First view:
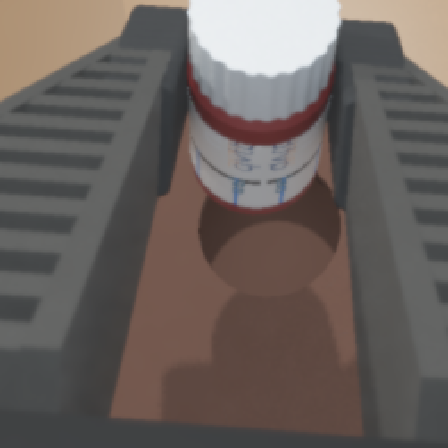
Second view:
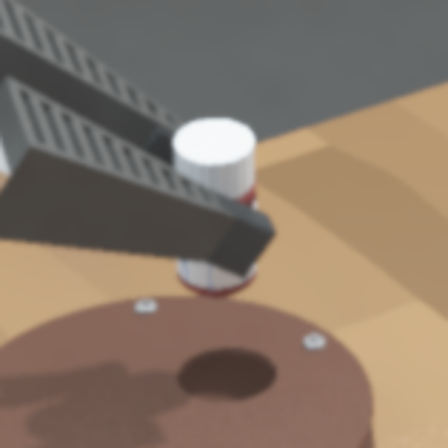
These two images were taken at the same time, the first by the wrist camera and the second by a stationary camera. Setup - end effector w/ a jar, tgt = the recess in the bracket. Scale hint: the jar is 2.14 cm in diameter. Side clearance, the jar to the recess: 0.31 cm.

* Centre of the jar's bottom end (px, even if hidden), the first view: (254, 157)
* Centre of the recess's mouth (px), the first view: (269, 223)
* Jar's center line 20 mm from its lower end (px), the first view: (258, 98)
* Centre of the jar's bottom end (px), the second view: (216, 278)
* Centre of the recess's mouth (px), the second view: (227, 374)
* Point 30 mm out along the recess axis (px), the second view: (222, 279)
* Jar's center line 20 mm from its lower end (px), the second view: (215, 217)
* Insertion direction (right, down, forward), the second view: [0.02, 0.90, 0.44]
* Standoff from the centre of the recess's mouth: 30.5 mm
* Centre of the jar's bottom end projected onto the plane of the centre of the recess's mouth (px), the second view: (222, 375)
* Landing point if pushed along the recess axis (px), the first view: (267, 230)
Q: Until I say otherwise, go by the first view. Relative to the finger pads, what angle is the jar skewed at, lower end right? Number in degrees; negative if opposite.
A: 0
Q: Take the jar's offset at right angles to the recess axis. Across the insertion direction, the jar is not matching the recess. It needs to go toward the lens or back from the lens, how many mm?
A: Back from the lens, 1.3 mm.
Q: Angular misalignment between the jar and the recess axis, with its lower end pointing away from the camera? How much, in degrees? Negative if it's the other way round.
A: 1
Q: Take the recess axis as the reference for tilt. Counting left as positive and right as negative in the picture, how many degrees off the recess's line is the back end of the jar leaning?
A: -7°
